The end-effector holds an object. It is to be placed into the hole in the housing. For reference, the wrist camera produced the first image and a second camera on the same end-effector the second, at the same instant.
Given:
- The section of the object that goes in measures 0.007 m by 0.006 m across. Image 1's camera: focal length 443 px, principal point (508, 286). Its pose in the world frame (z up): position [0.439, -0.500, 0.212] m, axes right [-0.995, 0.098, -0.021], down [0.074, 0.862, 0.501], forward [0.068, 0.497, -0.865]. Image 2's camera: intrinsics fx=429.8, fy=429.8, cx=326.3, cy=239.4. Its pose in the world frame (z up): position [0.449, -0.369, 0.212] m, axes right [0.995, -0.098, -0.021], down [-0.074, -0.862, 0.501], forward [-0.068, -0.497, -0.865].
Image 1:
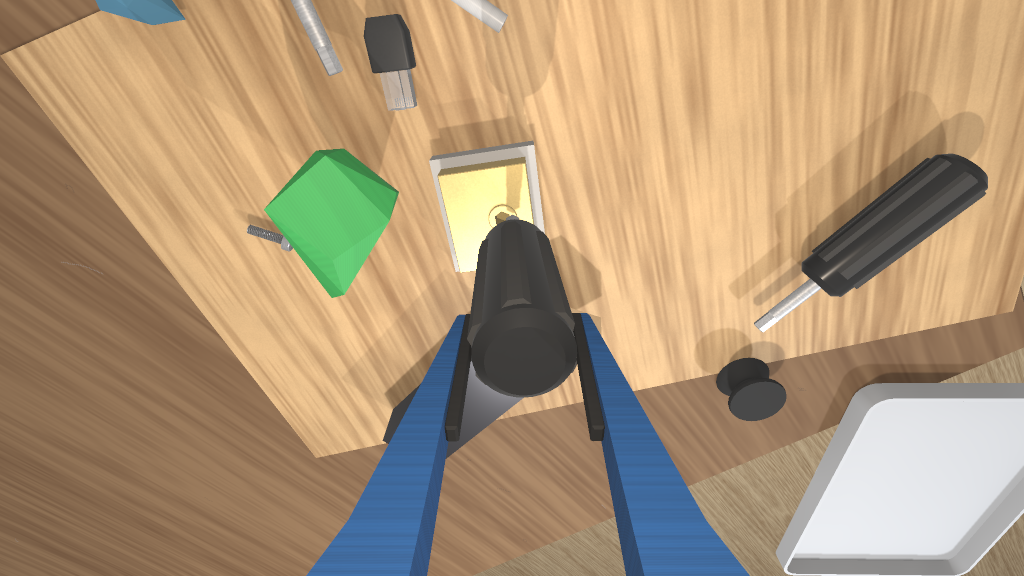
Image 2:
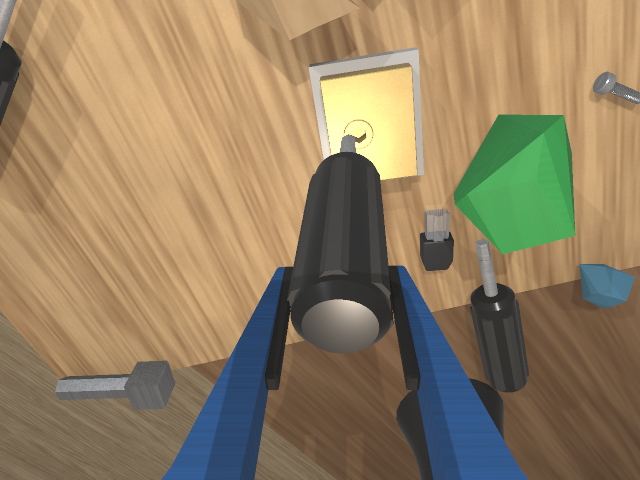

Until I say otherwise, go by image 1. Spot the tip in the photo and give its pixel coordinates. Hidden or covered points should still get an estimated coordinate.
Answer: (512, 221)
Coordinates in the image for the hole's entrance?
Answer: (502, 219)
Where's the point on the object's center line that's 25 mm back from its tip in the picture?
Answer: (514, 239)
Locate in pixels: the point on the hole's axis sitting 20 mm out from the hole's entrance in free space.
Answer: (501, 237)
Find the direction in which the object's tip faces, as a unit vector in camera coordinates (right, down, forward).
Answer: [-0.02, -0.42, 0.91]
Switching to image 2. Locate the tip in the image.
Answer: (348, 141)
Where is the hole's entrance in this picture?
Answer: (358, 134)
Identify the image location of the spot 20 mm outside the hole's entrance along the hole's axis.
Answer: (360, 149)
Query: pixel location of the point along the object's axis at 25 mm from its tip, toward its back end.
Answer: (347, 166)
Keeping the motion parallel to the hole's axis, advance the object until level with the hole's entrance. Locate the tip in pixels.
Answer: (348, 137)
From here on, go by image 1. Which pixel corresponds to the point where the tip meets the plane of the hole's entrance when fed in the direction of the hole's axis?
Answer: (512, 217)
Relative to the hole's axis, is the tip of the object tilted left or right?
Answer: left
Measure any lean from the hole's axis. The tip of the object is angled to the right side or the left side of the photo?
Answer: It is angled to the left side.
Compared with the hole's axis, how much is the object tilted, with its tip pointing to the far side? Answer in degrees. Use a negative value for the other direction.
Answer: 5.6
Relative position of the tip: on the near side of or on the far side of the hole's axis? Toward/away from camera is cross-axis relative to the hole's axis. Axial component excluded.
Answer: near side
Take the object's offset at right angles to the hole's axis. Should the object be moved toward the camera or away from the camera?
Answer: away from the camera
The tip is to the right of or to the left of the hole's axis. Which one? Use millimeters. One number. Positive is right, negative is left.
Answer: 4.5
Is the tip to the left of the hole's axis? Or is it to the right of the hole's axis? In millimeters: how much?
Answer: 4.5 mm right
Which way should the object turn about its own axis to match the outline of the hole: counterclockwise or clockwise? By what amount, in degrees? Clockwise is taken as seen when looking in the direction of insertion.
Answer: 7.2° counterclockwise
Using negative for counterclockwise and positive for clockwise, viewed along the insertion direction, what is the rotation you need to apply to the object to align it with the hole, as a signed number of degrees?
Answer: -7.2°
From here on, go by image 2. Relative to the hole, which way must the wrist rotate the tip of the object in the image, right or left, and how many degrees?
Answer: Left, 2.9 degrees
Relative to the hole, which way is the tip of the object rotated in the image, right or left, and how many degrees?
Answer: Right, 2.9 degrees
